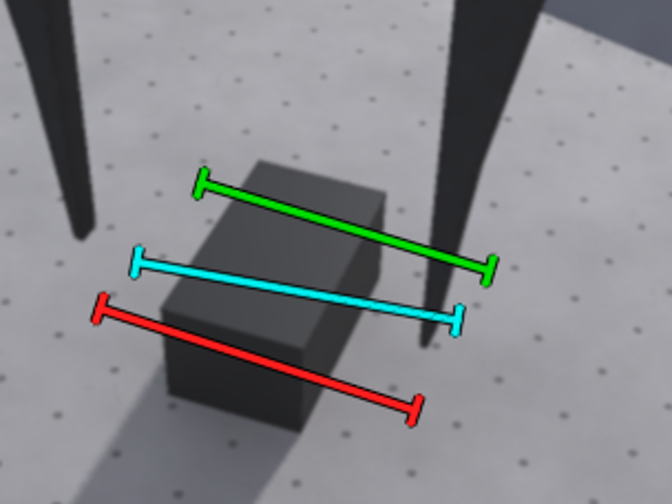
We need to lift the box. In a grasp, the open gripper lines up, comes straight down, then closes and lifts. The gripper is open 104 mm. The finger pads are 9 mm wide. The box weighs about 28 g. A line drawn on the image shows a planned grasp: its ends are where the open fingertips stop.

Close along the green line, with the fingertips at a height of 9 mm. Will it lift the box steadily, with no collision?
No.
